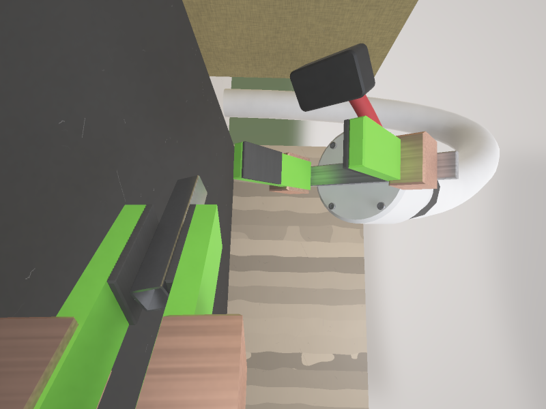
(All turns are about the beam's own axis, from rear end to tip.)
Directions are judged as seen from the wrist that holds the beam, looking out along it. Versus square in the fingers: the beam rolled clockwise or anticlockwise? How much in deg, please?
15° anticlockwise
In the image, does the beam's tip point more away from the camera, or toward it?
away
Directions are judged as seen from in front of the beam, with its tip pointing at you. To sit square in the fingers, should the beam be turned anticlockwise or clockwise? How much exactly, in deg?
15° anticlockwise
